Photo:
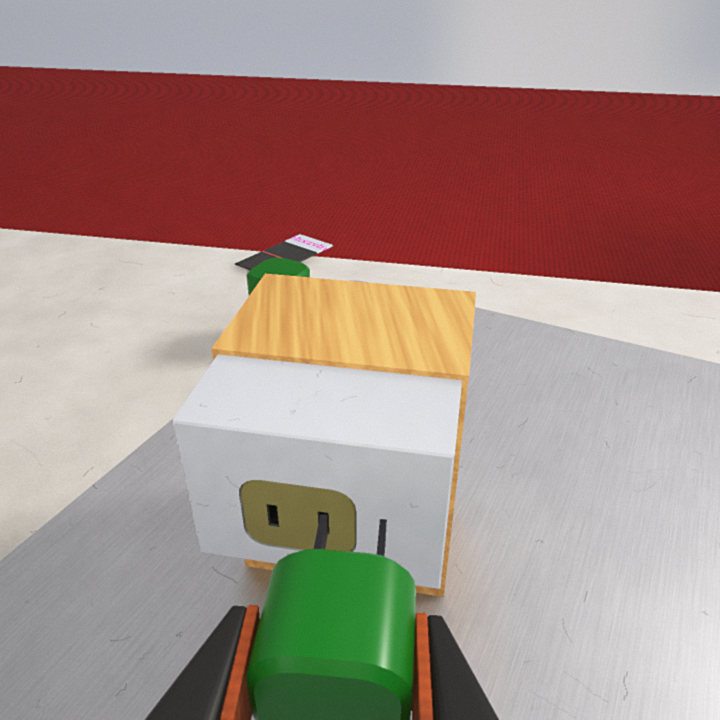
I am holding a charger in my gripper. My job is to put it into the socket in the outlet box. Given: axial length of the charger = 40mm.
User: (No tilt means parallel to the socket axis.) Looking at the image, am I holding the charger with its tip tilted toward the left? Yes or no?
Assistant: Yes

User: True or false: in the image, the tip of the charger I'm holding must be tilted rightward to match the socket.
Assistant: True

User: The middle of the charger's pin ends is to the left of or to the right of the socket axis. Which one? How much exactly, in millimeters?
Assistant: Right, 12.5 mm

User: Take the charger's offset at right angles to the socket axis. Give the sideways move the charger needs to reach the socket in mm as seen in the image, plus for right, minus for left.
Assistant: -12.5 mm

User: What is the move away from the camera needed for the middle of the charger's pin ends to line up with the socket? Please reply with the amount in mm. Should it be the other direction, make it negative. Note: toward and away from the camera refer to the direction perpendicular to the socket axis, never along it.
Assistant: 15.4
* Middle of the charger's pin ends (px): (353, 525)
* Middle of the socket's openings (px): (298, 519)
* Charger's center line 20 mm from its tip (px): (342, 607)
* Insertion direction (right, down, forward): [0.18, -0.55, 0.82]
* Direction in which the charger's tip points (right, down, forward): [0.09, -0.57, 0.82]

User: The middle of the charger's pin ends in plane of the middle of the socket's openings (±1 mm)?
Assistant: No
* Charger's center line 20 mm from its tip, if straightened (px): (332, 605)
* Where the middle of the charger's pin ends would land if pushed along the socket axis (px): (362, 492)
